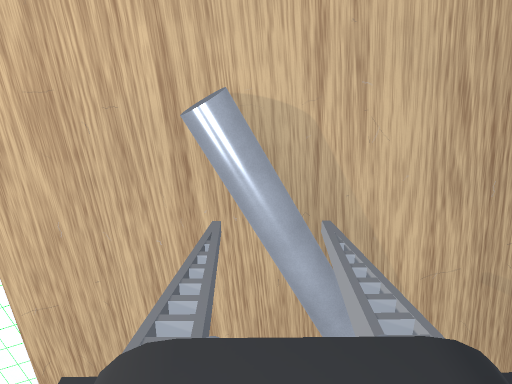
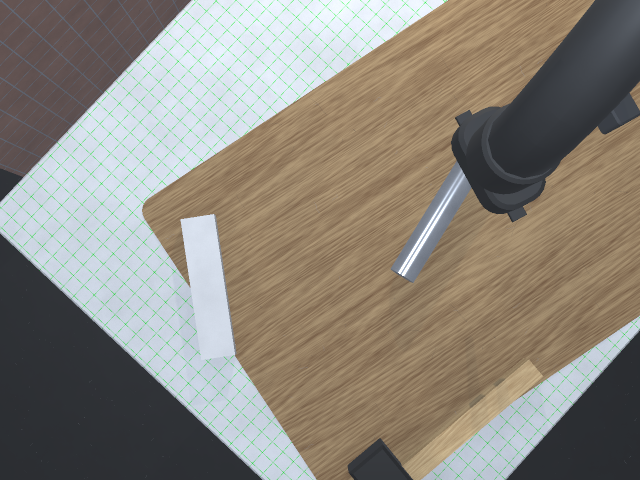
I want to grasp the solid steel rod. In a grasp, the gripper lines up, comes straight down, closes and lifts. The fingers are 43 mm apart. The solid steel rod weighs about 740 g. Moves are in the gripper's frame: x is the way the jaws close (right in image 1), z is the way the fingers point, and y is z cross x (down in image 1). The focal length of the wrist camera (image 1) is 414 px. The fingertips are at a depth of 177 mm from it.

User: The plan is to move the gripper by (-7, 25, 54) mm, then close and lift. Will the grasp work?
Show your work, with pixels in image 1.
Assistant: Open fingertips: (216, 225) and (291, 225)
Their height above the table: 10 mm
Way in: a finger hits the solid steel rod at (294, 243).
Answer: No.

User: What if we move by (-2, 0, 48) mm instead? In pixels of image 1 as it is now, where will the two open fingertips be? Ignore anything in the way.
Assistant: (222, 187) and (302, 187)

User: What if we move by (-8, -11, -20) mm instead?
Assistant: (195, 223) and (310, 223)

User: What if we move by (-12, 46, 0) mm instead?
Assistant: (197, 316) and (289, 316)

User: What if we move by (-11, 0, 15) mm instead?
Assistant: (199, 212) and (292, 211)
